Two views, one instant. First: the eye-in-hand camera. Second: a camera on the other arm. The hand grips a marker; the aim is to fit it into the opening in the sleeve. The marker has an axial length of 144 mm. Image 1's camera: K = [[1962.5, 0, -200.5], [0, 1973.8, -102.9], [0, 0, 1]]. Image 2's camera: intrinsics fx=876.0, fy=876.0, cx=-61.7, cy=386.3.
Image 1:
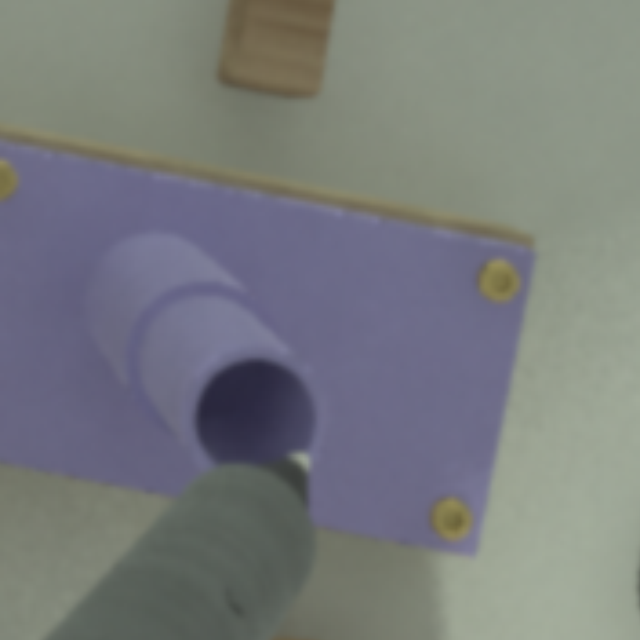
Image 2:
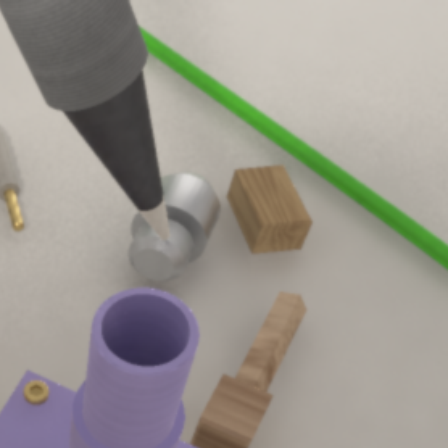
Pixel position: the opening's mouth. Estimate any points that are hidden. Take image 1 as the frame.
[255, 419]
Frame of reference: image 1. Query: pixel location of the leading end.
[303, 459]
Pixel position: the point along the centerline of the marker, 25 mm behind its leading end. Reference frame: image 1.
[255, 522]
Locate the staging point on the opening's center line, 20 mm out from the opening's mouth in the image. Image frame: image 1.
[296, 466]
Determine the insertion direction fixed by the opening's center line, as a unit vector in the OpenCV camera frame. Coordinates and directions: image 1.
[0.00, 0.00, 1.00]
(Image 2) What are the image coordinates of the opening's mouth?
[145, 329]
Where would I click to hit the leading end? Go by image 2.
[165, 236]
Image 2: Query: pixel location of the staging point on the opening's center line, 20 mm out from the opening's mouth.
[160, 255]
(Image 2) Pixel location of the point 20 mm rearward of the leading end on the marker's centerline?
[120, 134]
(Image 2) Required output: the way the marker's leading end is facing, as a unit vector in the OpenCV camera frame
[0.47, 0.57, 0.67]
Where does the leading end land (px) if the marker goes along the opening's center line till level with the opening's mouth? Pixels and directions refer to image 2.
[147, 322]
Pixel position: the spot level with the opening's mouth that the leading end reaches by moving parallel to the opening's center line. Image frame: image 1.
[255, 406]
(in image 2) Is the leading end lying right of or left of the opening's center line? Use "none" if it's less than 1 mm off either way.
none
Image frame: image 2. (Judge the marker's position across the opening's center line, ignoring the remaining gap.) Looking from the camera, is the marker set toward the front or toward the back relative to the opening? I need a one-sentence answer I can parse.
It is set toward the back.
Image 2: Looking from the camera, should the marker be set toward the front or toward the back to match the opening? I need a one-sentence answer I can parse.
It should be set toward the front.
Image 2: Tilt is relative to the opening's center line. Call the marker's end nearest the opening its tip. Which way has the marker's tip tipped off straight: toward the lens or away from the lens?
Toward the lens, by 3°.
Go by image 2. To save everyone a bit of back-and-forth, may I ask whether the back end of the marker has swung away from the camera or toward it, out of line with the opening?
Away
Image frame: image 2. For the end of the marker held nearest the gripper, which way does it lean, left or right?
left
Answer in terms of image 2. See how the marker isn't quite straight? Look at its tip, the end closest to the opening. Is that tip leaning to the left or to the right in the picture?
Right
